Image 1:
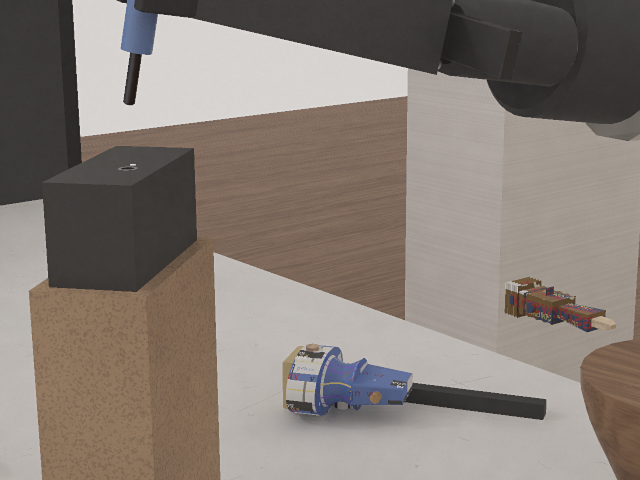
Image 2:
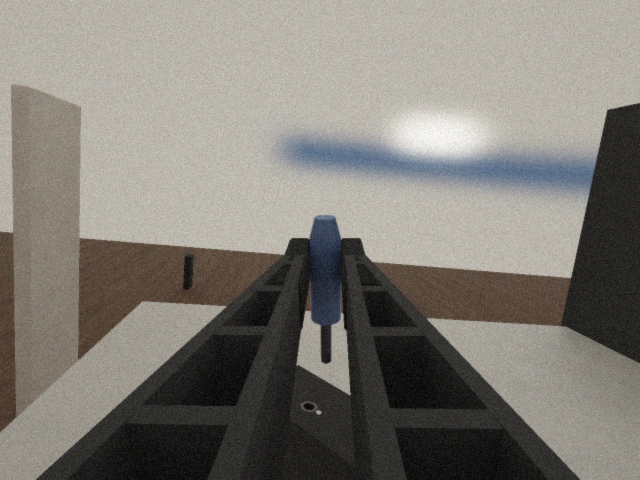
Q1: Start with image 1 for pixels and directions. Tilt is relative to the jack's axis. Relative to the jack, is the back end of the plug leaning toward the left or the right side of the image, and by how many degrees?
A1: Toward the right side, 10.6 degrees

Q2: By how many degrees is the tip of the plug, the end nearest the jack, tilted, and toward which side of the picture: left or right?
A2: 10.6° to the left

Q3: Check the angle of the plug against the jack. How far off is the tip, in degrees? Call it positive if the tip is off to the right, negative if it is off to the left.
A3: -10.6°

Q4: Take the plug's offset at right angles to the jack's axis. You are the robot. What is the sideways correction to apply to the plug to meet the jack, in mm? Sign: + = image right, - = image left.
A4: -1.4 mm

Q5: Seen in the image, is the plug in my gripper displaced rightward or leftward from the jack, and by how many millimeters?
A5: Rightward, 1.4 mm

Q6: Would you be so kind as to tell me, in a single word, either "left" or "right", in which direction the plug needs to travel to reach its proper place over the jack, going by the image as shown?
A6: left

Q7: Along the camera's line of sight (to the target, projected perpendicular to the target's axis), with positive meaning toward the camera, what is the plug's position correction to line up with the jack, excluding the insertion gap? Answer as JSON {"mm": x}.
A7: {"mm": 5.2}

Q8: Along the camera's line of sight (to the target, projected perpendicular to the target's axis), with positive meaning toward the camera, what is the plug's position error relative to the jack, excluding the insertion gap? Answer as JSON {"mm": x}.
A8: {"mm": -5.2}

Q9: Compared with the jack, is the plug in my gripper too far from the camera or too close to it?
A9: It's too far from the camera.

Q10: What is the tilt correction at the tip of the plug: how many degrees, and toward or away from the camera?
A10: 3.1° toward the camera

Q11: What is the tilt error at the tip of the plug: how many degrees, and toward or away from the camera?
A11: 3.1° away from the camera

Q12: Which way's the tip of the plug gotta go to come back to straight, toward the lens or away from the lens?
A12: Toward
